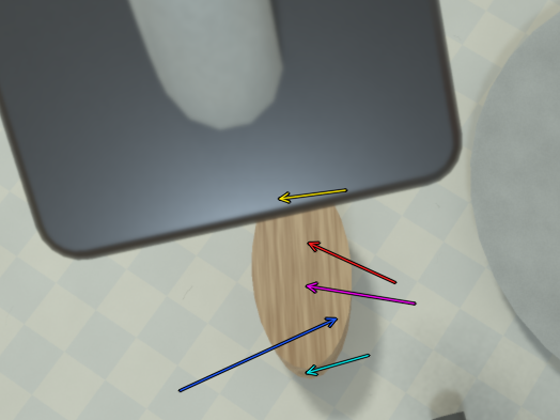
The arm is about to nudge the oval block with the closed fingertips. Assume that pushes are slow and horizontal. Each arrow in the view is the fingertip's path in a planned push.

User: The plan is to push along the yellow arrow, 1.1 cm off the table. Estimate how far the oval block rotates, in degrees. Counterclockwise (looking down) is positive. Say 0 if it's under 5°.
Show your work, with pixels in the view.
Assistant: The push goes from (345, 190) to (280, 198).
In the view, it goes mostly left.
The center of mass is at (303, 279).
The push's line passes above the center of mass.
Pushing left, above the center of mass, turns it counterclockwise.
Answer: 29
